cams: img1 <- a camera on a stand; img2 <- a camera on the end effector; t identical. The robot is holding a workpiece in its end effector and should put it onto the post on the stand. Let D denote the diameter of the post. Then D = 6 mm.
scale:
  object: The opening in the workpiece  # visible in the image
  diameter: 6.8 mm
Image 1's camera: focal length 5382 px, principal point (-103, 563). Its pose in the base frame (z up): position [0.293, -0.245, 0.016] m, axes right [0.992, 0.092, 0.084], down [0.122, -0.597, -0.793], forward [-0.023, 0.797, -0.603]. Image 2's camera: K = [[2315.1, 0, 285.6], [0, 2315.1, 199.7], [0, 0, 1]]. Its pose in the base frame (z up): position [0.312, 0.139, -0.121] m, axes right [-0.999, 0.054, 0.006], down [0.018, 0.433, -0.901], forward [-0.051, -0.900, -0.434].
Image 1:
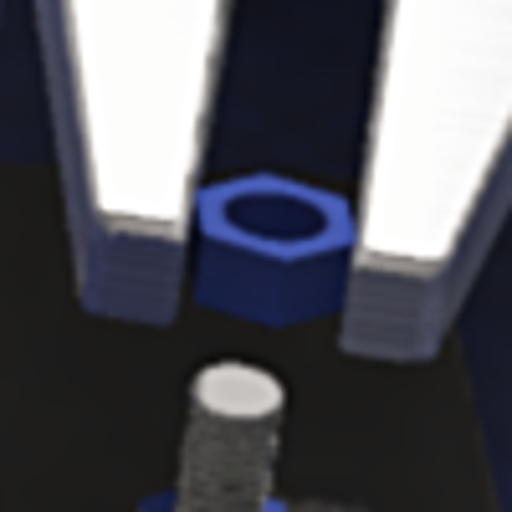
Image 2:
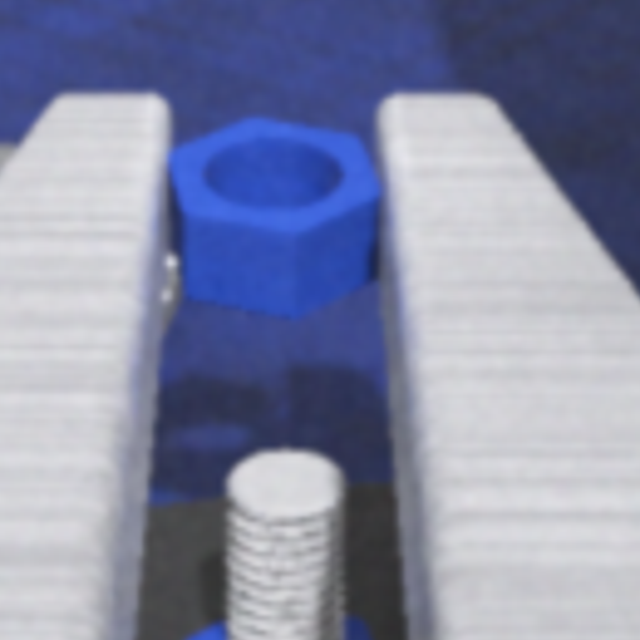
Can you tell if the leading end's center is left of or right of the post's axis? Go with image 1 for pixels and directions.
right
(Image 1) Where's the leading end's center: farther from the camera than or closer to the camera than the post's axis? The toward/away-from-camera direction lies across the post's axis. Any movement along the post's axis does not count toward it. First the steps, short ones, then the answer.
Image 1: leading end at (264, 287), post at (237, 390)
Image 2: leading end at (272, 262), post at (286, 480)
Let g be the gap along the axis, d the offset away from image 1's camera, and s the offset to the right in image 1
s ≈ 0.7 mm
In image 1 it looks 6.7 mm out along the axis: 0.82 g + 0.57 d = 6.7
In image 2 it looks 10.7 mm out along the axis: 0.84 g - 0.54 d - 0.01 s = 10.7
Solving: g = 10.5 mm, d = -3.4 mm
Final answer: closer
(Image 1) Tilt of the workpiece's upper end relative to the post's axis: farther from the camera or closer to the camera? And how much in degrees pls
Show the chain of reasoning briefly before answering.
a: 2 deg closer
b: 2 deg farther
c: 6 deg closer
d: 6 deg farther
Leading end at (264, 287)
10 mm back along its center line: (285, 146)
If it were straight, that would be at (285, 154)
The difference has a component of 8.6 px farther from the camera
At about 8.64 px/mm, that's 8.6 / 8.64 = 1.0 mm
Its upper end leans asin(1.0 / 10) = 6° that way, so its leading end points closer to the camera
Final answer: d
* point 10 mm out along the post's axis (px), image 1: (256, 263)
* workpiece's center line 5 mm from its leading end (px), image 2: (273, 175)
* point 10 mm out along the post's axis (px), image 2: (288, 303)
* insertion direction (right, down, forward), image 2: [-0.01, 0.90, 0.43]
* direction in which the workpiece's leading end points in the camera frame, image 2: [-0.01, 0.85, 0.52]
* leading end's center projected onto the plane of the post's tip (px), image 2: (271, 444)
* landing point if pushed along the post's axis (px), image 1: (244, 422)
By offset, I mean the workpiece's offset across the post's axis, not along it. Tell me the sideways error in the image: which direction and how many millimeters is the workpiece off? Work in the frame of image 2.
Left, 0.8 mm
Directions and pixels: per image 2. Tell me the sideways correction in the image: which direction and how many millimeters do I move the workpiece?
Right, 0.8 mm
